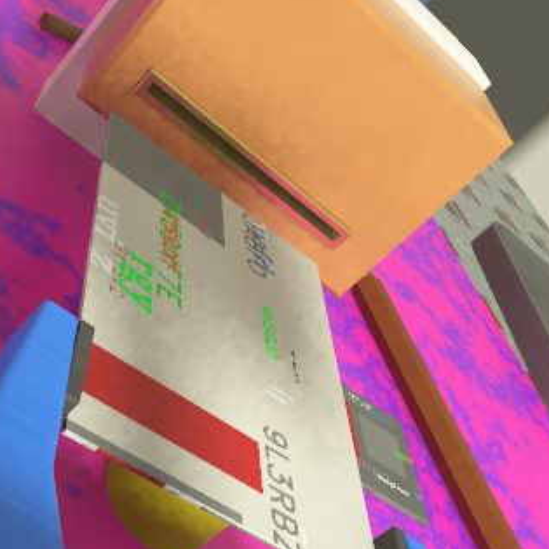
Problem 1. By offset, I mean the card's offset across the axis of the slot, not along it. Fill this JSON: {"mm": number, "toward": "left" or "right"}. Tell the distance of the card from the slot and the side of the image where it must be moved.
{"mm": 6, "toward": "right"}
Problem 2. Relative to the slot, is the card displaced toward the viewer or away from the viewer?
Toward the viewer
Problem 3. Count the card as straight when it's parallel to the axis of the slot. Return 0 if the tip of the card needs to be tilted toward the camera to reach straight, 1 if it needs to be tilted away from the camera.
1
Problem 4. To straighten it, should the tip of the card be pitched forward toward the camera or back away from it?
The tip should be pitched back away from the camera.
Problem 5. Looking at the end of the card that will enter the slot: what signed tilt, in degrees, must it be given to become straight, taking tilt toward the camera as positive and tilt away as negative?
-2°
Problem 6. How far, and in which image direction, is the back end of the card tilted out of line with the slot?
2° to the right
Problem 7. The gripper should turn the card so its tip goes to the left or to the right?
So the tip goes to the right.
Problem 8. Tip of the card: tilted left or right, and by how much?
Left by 2°
